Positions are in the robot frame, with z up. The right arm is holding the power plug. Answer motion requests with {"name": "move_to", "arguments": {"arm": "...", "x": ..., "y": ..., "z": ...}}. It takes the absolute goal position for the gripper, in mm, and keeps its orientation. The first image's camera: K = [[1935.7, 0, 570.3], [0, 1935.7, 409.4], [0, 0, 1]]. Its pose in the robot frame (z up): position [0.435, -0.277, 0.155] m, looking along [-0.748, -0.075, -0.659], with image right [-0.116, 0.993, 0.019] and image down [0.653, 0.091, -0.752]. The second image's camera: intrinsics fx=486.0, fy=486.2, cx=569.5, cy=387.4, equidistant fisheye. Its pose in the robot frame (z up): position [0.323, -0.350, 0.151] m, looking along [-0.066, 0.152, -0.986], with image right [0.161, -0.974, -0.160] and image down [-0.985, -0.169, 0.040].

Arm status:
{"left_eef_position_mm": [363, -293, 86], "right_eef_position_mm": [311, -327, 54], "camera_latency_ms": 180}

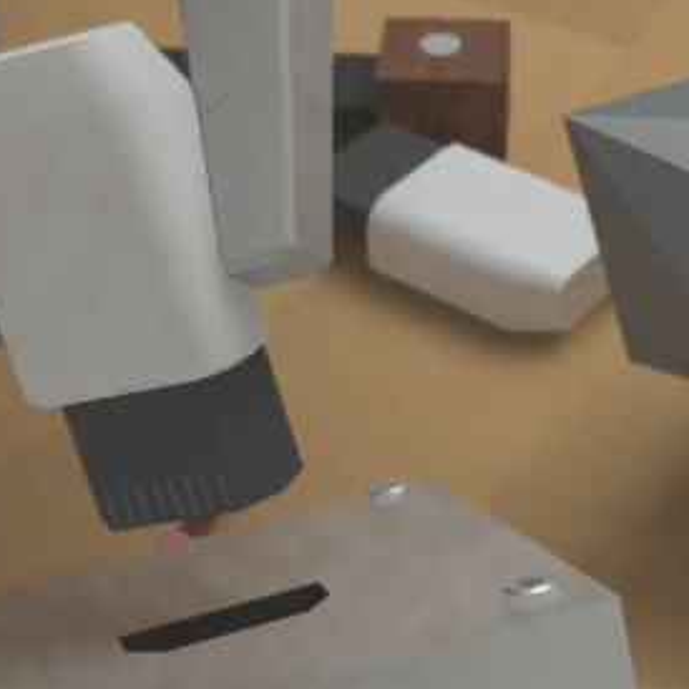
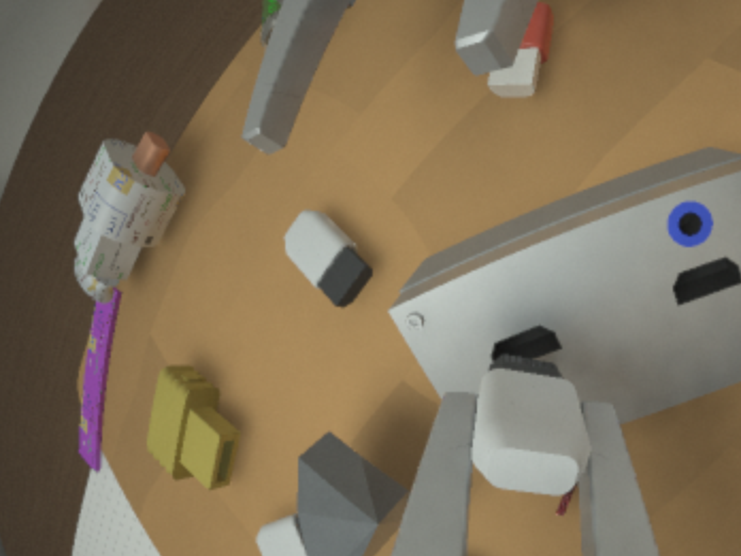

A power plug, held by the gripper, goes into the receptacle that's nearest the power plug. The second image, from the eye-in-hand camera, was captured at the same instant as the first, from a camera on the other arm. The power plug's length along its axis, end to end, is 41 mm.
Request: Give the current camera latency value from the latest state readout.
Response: 180 ms
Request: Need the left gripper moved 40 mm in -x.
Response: {"name": "move_to", "arguments": {"arm": "left", "x": 323, "y": -293, "z": 86}}
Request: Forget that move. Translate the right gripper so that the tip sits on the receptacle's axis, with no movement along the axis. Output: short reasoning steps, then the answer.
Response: Now at [311, -327, 54]
Move by [1, 1, 1]
x: 311 + 1 = 312
y: -327 + 1 = -326
z: 54 + 1 = 55
Answer: {"name": "move_to", "arguments": {"arm": "right", "x": 312, "y": -326, "z": 55}}
